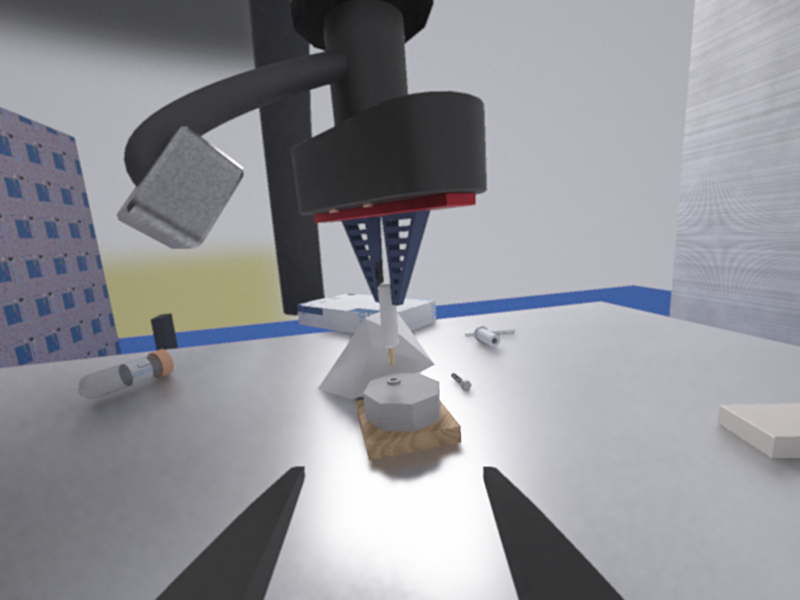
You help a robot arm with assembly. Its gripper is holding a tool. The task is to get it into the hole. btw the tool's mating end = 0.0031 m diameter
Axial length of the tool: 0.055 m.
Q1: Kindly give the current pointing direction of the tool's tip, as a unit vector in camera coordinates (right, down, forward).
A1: [0.06, 0.98, 0.18]
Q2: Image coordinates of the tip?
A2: (392, 368)
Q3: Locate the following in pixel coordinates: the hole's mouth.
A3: (393, 379)
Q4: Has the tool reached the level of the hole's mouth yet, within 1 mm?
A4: No
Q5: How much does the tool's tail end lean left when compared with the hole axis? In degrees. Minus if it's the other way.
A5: 0
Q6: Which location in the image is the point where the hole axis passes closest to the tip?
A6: (392, 368)
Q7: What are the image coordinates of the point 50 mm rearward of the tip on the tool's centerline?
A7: (387, 290)
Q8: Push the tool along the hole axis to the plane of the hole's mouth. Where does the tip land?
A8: (392, 379)
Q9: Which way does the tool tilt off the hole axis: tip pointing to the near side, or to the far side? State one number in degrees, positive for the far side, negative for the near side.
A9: -1
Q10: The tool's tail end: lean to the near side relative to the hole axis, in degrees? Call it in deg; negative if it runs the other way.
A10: -1
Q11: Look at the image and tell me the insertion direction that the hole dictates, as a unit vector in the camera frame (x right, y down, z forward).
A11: [0.06, 0.98, 0.19]
